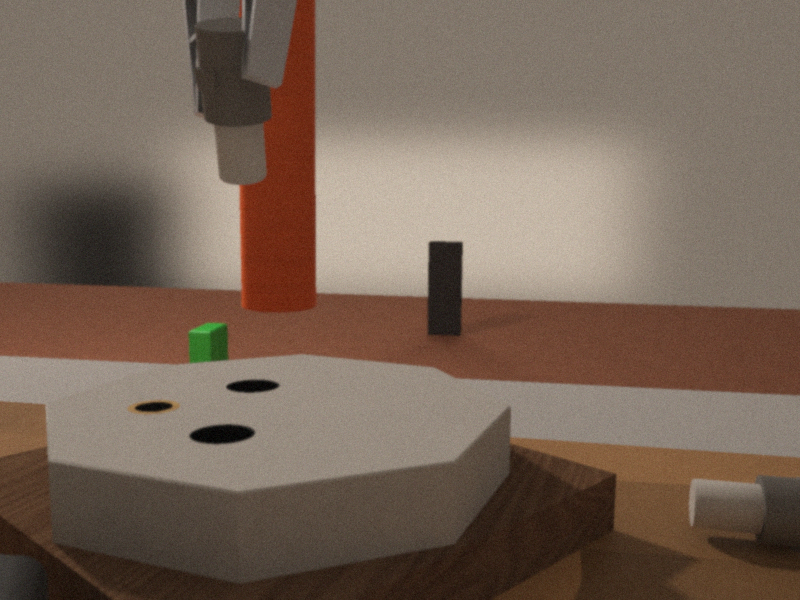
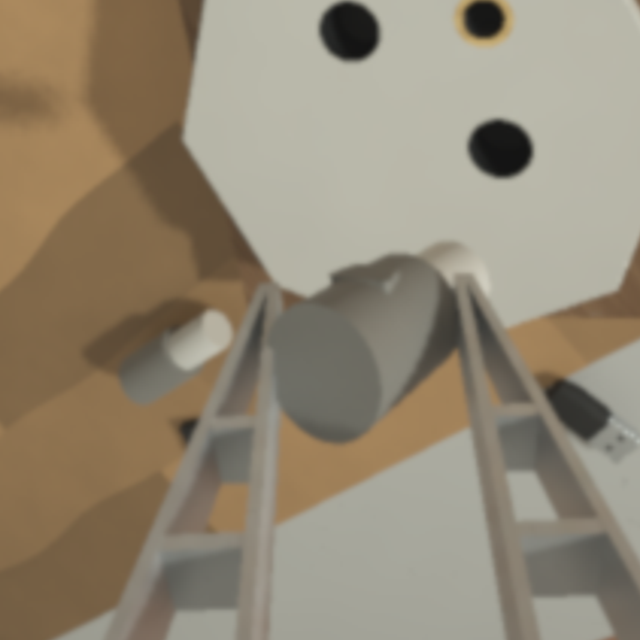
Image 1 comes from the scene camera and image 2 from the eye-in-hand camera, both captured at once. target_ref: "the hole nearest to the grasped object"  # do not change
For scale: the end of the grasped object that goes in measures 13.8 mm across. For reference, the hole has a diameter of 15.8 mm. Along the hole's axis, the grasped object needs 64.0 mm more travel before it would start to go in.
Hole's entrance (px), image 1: (253, 385)
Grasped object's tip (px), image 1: (242, 176)
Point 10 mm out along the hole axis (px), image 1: (252, 354)
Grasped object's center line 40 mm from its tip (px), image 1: (231, 37)
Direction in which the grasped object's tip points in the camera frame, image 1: [-0.01, 0.87, 0.49]
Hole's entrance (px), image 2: (500, 149)
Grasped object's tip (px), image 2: (454, 277)
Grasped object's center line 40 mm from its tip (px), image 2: (333, 363)
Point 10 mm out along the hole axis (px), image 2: (496, 166)
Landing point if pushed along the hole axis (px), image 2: (492, 137)
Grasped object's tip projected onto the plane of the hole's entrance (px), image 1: (247, 388)
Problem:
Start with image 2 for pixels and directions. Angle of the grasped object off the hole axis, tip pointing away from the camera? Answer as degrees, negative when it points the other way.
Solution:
9.0
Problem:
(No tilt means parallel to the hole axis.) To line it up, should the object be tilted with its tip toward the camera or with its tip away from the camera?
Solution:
Tilt it 9.0° with its tip toward the camera.
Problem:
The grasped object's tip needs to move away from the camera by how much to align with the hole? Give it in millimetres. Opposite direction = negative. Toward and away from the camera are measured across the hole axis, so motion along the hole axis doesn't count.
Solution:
2.6
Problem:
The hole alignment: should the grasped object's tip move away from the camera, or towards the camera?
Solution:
Away
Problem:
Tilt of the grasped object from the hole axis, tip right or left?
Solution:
Right
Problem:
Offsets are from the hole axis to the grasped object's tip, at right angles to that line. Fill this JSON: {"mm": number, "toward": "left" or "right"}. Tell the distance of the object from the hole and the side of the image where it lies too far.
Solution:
{"mm": 2.6, "toward": "left"}
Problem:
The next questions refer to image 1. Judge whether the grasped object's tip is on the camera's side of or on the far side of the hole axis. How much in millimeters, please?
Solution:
Camera's side, 3.2 mm
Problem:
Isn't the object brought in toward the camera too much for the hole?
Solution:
Yes
